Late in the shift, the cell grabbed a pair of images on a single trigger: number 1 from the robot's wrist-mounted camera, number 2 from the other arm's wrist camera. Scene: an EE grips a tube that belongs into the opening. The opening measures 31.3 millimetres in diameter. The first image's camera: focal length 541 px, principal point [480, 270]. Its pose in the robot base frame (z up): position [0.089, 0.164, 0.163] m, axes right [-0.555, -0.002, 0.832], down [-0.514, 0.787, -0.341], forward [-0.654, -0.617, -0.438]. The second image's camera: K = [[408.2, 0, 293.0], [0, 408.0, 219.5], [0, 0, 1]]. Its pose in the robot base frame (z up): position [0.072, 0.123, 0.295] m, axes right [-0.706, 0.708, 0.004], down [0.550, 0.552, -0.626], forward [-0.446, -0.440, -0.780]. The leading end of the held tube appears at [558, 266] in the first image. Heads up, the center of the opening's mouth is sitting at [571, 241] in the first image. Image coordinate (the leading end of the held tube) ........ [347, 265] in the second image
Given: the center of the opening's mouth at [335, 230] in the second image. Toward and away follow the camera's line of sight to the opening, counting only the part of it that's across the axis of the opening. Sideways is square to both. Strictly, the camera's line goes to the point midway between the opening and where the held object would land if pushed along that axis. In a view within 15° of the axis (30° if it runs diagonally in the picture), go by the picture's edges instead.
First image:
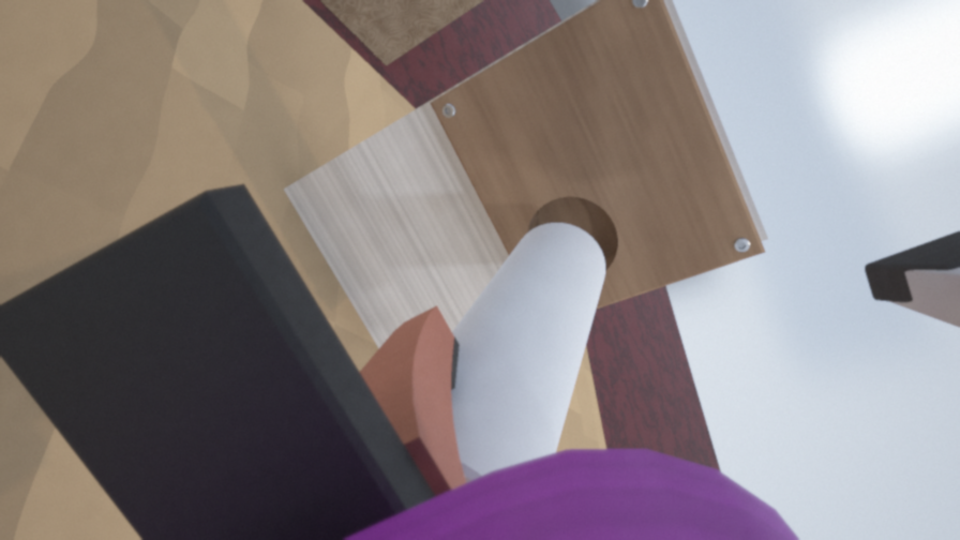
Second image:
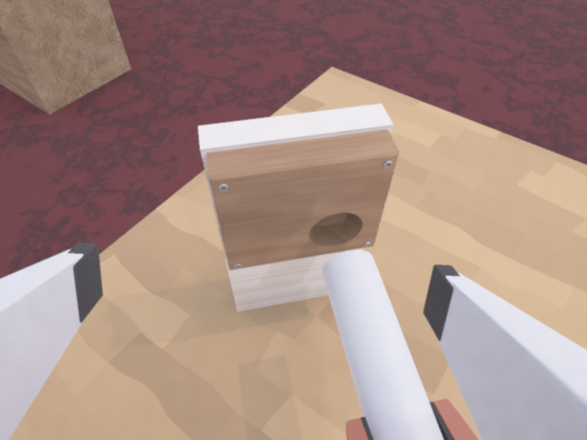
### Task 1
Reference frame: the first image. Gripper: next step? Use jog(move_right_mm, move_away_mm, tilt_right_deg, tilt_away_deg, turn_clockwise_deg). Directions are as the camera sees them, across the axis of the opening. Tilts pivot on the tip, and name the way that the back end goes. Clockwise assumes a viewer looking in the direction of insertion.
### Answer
jog(0.0, 0.0, 0, 0, 0)
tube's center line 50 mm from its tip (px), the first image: [517, 348]
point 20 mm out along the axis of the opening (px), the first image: [560, 262]
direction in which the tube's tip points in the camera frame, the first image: [0.31, -0.37, 0.88]
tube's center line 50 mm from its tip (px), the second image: [378, 357]
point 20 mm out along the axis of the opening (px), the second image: [345, 259]
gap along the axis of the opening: 23.8 mm
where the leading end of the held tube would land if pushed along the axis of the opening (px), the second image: [335, 230]
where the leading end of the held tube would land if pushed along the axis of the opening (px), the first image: [571, 241]
